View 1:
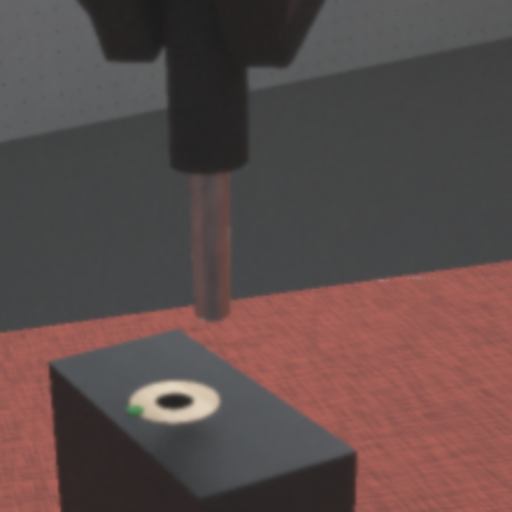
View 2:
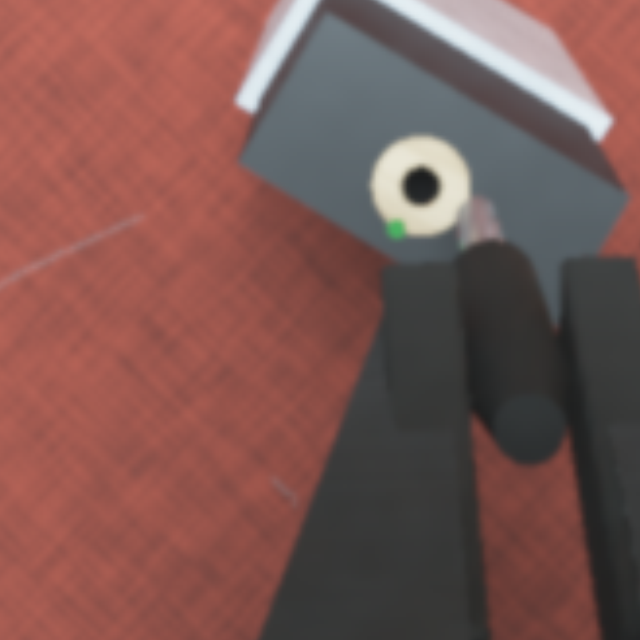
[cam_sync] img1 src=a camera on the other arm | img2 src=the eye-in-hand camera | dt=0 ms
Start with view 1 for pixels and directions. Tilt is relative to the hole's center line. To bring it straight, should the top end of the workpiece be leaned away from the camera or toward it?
Lean it 3 degrees away from the camera.
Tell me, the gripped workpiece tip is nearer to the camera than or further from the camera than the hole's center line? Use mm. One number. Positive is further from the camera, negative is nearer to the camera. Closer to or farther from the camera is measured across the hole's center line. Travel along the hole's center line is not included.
-2
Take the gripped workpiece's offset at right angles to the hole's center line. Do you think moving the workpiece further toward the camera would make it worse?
Yes
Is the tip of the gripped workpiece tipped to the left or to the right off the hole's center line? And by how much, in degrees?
0°
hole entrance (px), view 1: (174, 401)
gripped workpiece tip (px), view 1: (212, 316)
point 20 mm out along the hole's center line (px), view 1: (169, 239)
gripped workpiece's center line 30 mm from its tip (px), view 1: (206, 45)
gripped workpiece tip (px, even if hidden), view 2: (474, 214)
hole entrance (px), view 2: (421, 186)
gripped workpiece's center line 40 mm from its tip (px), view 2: (521, 397)
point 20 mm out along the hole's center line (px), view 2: (427, 243)
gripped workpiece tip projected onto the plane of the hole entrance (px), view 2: (467, 182)
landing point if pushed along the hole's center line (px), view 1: (214, 409)
